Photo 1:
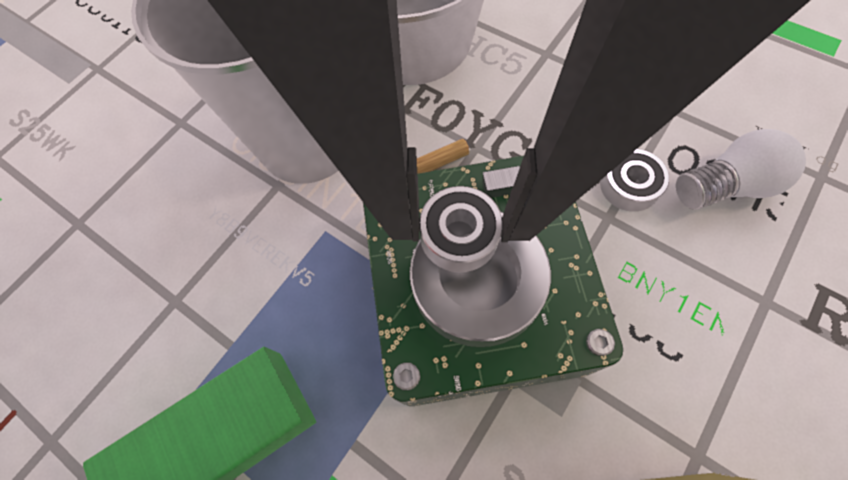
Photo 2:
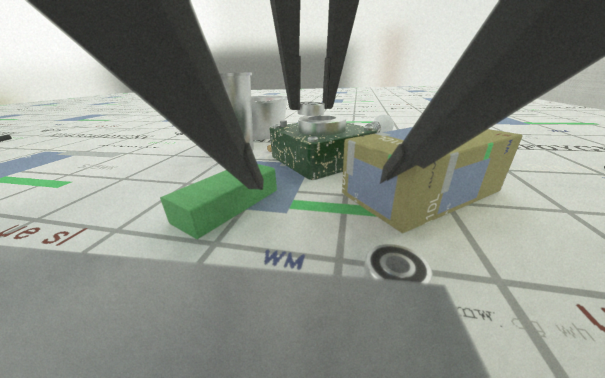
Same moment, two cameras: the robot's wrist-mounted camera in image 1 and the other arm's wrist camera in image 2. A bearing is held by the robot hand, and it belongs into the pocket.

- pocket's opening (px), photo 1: [479, 270]
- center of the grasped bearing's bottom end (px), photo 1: [459, 234]
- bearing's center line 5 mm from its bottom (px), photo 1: [460, 226]
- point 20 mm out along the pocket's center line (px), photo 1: [484, 238]
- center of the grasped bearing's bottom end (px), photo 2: [310, 113]
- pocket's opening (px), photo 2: [322, 117]
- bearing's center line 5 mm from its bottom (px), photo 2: [311, 106]
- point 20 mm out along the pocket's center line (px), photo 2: [322, 86]
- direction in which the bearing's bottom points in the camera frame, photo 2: [-0.02, 0.89, 0.45]
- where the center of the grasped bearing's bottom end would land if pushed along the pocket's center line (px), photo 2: [310, 116]
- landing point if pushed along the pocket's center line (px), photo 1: [459, 238]
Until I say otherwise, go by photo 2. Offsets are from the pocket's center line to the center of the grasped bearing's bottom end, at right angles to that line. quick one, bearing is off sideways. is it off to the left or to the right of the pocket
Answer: to the left
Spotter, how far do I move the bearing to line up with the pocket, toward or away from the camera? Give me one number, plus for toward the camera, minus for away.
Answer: +6 mm
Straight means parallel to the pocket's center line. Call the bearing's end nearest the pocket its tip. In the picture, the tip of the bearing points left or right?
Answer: left
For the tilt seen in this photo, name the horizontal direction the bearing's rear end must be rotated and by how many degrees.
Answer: Left, 3°
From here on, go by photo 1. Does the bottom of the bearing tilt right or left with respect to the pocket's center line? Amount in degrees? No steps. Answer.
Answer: left, 3°
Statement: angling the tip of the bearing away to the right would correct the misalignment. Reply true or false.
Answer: true
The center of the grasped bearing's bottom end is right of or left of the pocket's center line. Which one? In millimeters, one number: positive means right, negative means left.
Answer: -6
